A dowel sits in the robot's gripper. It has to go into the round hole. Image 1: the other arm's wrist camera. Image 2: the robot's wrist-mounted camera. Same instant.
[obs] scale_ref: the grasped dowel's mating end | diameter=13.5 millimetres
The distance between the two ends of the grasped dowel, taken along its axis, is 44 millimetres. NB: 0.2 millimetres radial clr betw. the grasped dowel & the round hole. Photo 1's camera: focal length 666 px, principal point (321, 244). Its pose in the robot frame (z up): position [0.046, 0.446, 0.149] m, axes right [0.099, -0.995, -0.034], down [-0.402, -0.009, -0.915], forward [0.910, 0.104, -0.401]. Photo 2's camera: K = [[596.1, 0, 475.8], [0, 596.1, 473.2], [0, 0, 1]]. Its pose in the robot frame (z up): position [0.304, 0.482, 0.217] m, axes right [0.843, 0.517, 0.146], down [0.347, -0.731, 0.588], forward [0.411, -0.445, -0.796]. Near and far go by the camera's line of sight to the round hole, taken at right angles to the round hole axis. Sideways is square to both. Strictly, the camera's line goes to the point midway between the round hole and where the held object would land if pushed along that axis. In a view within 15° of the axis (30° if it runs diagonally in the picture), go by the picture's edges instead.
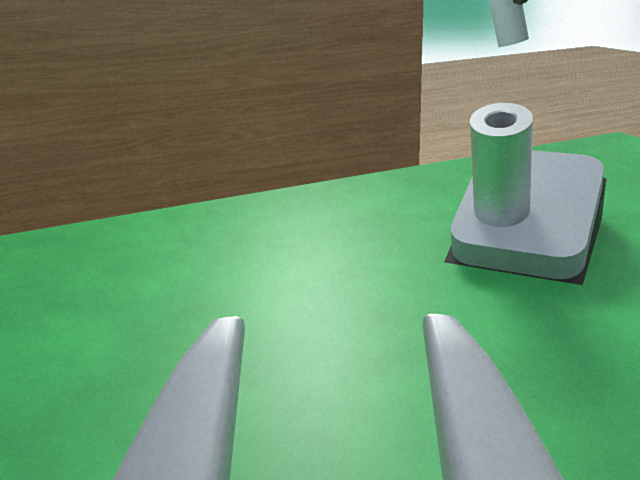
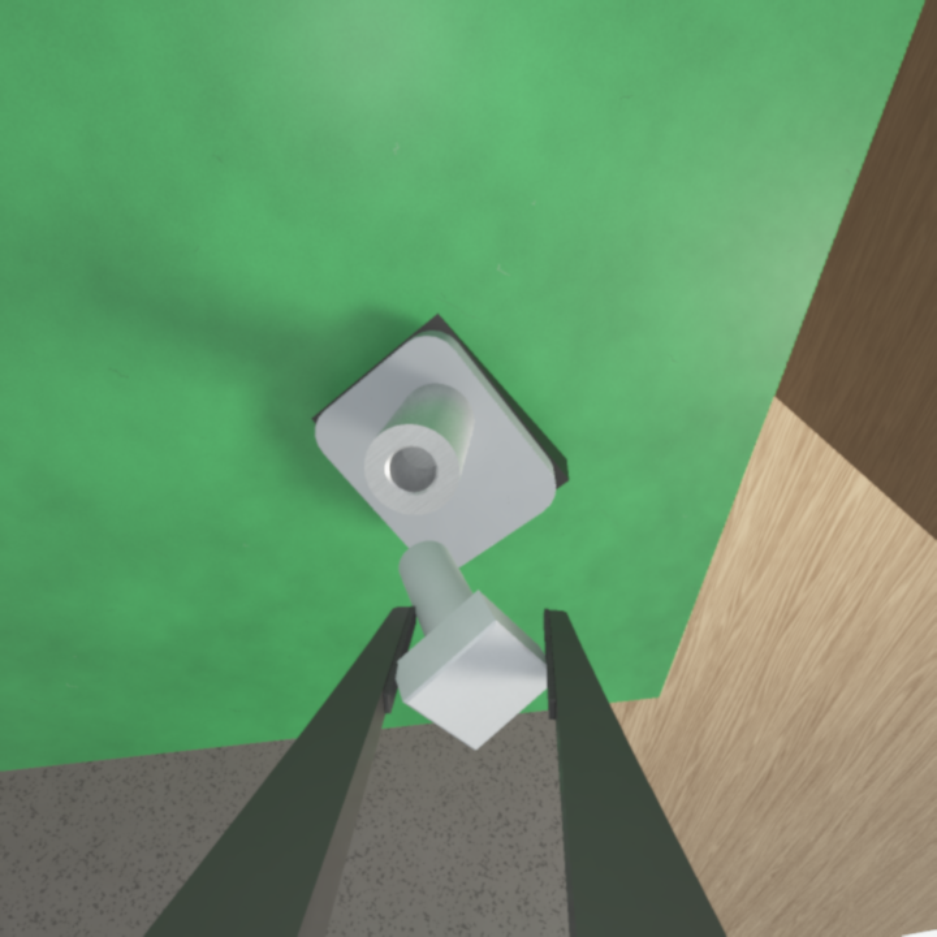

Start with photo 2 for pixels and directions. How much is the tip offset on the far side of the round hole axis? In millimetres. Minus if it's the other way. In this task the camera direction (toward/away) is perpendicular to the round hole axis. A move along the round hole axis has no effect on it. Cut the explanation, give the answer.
+9.7

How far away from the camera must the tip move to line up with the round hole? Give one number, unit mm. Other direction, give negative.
-9.7

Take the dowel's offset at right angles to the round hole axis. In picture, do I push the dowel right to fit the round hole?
No

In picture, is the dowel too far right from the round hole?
Yes

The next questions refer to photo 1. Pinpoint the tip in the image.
(513, 42)

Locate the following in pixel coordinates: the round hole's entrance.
(501, 118)

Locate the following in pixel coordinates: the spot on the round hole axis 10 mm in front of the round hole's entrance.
(500, 100)

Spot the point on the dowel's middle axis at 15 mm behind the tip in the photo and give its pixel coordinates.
(506, 8)

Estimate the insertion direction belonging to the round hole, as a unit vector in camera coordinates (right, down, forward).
[0.18, 0.73, 0.66]

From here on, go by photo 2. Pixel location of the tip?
(425, 564)

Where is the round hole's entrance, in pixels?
(411, 470)

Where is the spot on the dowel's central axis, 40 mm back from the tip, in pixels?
(477, 674)

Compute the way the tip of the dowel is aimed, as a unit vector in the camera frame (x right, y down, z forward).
[-0.33, -0.40, 0.86]

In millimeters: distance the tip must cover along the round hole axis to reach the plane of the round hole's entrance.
29.9 mm

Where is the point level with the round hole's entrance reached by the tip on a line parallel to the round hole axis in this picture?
(440, 514)

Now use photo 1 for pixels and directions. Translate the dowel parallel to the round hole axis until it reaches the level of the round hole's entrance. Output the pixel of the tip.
(513, 101)
